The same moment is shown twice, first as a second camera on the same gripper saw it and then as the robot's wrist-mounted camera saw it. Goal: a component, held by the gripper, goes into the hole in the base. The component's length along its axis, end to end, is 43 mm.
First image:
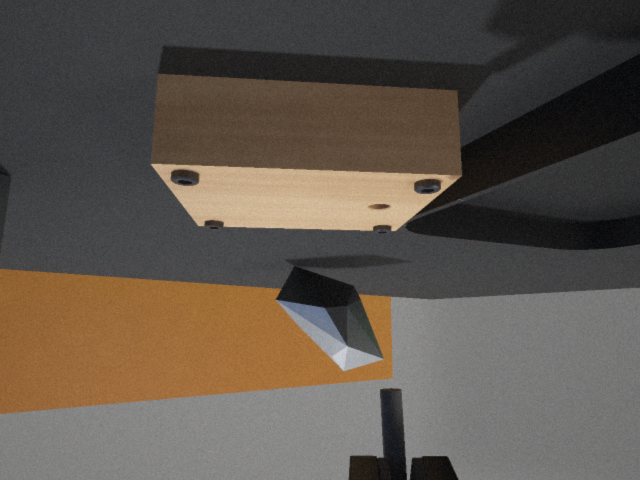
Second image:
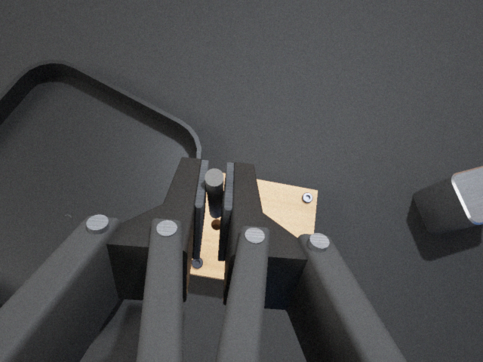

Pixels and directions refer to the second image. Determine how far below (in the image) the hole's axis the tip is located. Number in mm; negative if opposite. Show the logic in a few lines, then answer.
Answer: Tip at (215, 212), hole at (216, 224)
Gap along the axis ≈ 44.9 mm
Pushed straight in, it lands at (213, 230)
Its miss has a component of 6.3 px down in the image
Scale that way ≈ 1.95 px/mm
Offset = 6.3 / 1.95 = 3.2 mm
Final answer: 3.2
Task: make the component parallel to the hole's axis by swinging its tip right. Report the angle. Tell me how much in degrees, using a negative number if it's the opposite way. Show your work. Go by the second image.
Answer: Tip at (215, 212)
30 mm back along its center line: (214, 190)
If it were straight, that would be at (218, 190)
The difference has a component of 3.7 px left
At about 3.34 px/mm, that's 3.7 / 3.34 = 1.1 mm
Its tail end leans asin(1.1 / 30) = 2° that way, so its tip points right
Final answer: -2
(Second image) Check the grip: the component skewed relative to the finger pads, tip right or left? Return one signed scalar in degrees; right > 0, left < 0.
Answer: 2
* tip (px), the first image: (390, 389)
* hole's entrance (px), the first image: (379, 207)
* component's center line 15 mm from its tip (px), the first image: (394, 458)
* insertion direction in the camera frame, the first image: [0.01, -0.98, 0.19]
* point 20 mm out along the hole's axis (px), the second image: (218, 216)
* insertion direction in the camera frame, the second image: [-0.10, 0.30, 0.95]
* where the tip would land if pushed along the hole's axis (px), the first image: (386, 203)
